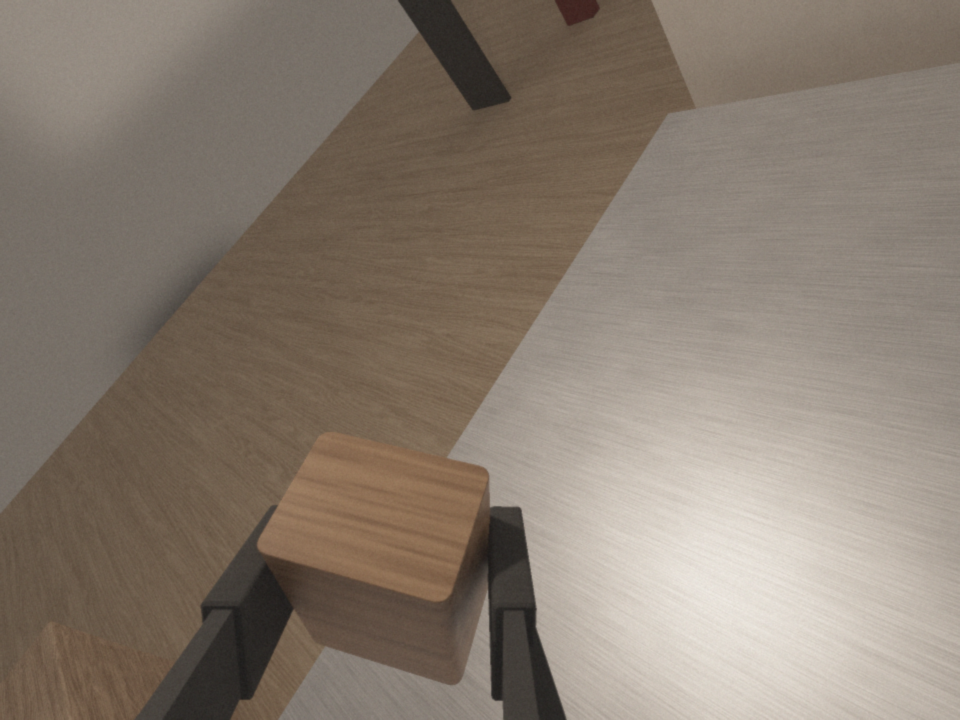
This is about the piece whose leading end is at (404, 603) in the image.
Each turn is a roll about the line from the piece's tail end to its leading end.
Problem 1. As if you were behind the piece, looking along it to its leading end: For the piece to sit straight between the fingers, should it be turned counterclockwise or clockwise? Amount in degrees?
Counterclockwise, 16 degrees
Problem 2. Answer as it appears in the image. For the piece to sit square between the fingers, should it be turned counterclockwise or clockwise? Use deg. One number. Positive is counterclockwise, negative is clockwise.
16
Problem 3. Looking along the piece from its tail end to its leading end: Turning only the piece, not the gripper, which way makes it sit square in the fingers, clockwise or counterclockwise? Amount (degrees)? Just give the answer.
Counterclockwise, 16 degrees
